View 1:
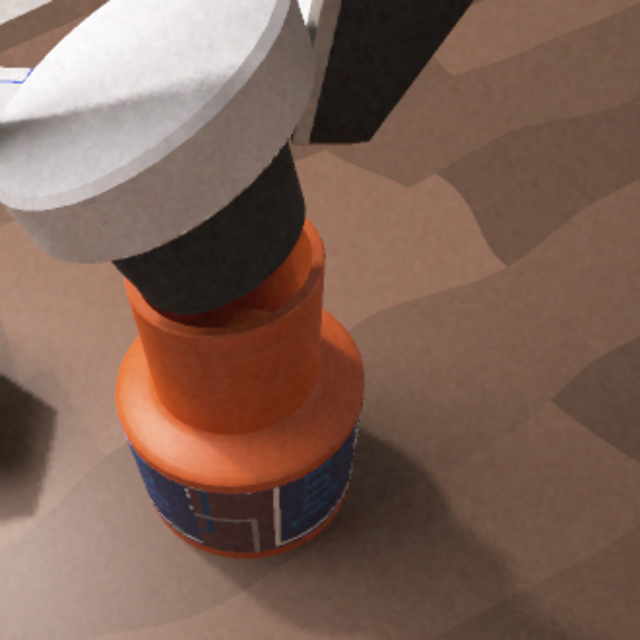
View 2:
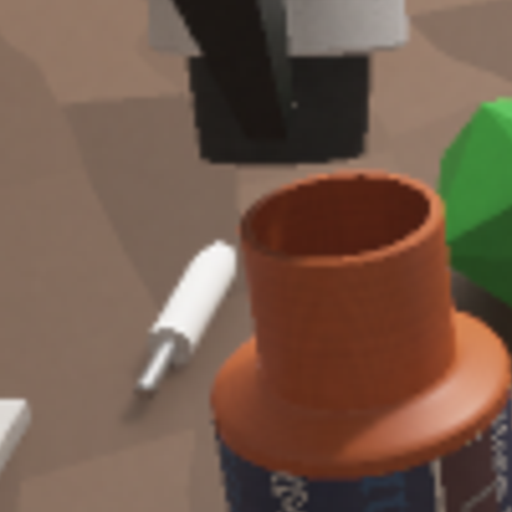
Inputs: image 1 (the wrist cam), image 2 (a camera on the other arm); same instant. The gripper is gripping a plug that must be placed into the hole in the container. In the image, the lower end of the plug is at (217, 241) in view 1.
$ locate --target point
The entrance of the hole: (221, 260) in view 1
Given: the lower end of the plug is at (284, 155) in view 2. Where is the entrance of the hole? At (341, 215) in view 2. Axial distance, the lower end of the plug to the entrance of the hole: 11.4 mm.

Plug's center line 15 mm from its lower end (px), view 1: (170, 159)
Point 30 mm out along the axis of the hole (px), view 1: (201, 85)
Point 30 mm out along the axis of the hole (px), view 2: (321, 50)
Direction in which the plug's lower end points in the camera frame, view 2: [0.00, 0.99, 0.15]
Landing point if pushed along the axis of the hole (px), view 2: (292, 215)
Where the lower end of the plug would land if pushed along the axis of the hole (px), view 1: (223, 296)

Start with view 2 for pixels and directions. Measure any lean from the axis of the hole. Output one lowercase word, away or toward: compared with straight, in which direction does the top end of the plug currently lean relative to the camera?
away

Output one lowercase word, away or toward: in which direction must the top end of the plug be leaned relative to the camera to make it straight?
toward

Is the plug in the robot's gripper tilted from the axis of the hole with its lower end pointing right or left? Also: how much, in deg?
5 degrees left

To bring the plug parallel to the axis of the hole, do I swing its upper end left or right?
Left
